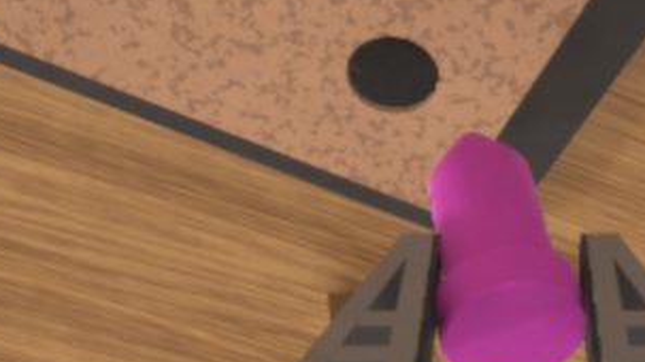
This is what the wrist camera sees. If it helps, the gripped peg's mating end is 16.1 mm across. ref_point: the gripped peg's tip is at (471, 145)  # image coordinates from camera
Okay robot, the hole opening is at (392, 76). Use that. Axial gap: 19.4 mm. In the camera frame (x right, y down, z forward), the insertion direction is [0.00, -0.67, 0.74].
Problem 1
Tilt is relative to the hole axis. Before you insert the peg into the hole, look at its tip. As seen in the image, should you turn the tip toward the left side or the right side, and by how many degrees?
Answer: The right side, 10 degrees
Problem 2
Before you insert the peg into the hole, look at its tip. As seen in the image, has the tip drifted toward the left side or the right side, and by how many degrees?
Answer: The left side, 10 degrees
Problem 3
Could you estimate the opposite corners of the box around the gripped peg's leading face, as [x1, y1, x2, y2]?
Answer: [454, 131, 487, 158]
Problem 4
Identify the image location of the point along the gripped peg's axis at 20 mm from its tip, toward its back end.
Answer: (490, 229)
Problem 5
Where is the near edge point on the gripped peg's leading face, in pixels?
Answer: (473, 131)
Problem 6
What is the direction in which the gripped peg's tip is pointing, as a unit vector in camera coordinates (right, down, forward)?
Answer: [-0.18, -0.66, 0.73]
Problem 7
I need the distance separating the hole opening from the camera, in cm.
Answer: 18.0 cm
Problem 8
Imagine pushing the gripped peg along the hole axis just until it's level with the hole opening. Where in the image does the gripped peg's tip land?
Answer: (474, 77)
